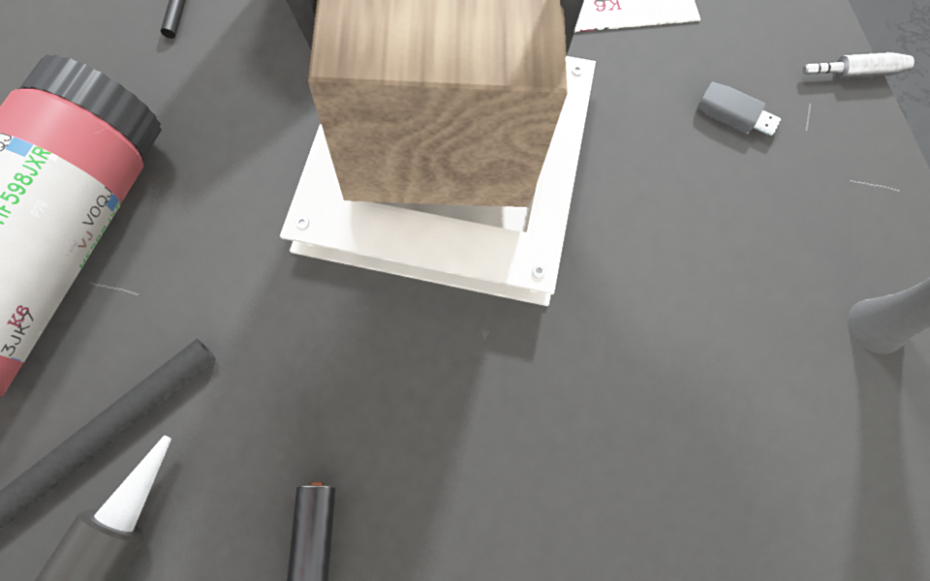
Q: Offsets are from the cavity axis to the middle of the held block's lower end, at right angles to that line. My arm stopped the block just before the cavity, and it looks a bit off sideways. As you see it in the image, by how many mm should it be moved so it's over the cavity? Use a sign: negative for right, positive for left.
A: -5.6 mm
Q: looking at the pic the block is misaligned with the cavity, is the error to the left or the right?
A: to the left
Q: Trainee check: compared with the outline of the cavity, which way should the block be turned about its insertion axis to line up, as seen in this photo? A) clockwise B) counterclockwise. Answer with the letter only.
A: A
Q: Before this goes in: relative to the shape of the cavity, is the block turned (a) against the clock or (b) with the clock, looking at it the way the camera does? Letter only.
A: a
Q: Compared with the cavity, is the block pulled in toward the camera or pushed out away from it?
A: Pushed out
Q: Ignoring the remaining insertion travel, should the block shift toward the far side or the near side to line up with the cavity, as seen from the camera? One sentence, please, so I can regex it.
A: It should shift toward the near side.
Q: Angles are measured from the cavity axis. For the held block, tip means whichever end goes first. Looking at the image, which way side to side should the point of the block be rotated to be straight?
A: Right
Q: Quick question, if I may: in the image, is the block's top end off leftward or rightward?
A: It is off 3° rightward.
